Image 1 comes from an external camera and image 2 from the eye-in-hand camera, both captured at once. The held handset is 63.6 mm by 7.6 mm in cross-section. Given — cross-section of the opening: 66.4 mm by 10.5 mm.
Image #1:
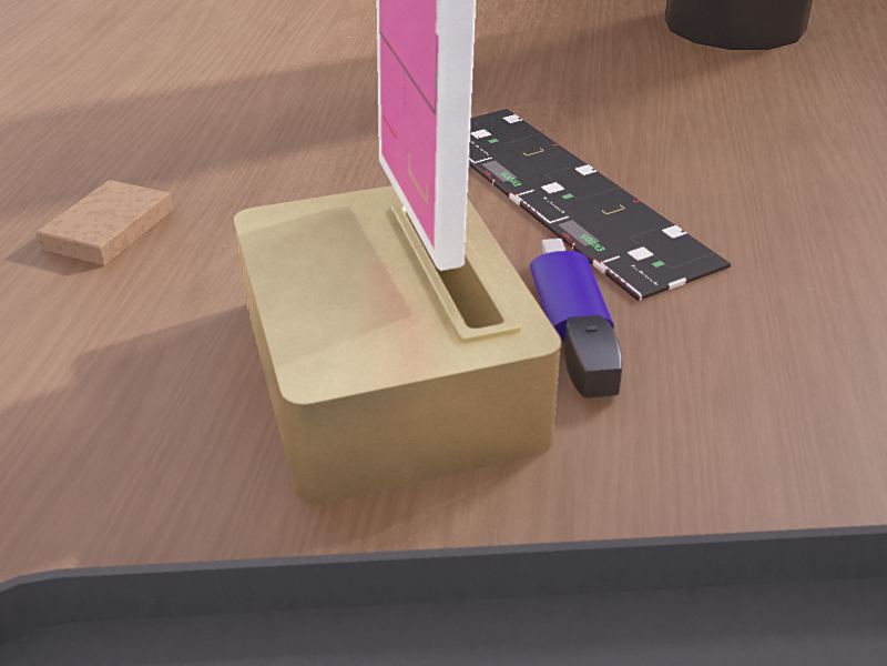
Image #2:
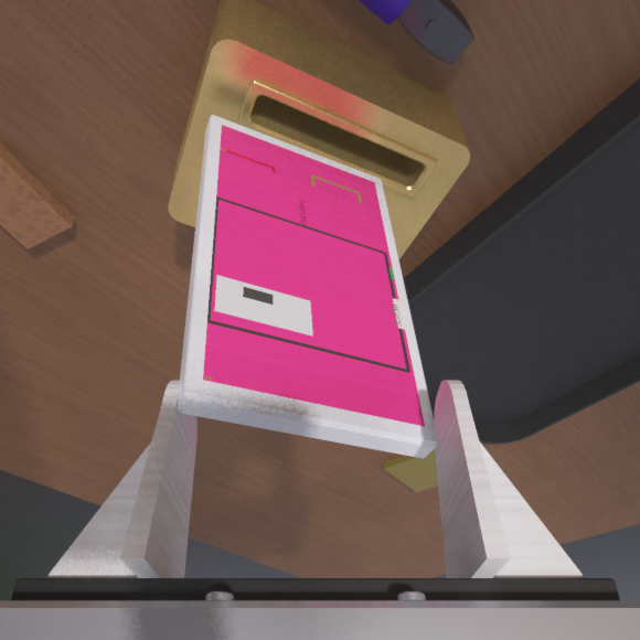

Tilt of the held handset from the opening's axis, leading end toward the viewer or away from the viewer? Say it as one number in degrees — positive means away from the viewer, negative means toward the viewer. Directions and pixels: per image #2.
+1

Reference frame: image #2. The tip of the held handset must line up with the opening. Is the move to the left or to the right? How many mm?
15 mm right

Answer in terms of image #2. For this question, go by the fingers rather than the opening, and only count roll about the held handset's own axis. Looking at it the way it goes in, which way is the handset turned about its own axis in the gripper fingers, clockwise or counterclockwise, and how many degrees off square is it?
24° clockwise

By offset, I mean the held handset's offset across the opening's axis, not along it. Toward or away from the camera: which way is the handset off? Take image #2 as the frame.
Toward the camera

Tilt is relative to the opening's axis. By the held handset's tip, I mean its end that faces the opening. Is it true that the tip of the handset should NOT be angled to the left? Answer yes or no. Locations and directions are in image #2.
yes

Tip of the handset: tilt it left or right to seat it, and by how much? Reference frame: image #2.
Right by 2°

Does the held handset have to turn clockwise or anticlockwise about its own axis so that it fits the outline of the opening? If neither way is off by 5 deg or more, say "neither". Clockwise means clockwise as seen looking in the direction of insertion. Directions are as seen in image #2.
neither
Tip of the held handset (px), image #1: (418, 211)
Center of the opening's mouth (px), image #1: (450, 259)
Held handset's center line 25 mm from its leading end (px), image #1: (419, 134)
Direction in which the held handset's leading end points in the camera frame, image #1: [-0.02, 0.78, 0.62]
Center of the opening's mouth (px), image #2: (340, 145)
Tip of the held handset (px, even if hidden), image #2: (297, 156)
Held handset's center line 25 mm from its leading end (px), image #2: (300, 199)
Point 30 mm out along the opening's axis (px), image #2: (345, 196)
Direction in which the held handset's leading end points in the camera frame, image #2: [-0.06, -0.81, 0.59]
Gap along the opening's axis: 9 mm
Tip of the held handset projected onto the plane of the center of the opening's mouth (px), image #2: (297, 142)
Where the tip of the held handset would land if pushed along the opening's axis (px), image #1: (419, 236)

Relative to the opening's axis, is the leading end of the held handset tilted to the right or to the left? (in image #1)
Left

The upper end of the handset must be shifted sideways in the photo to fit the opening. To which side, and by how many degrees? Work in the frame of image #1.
Left, 2°
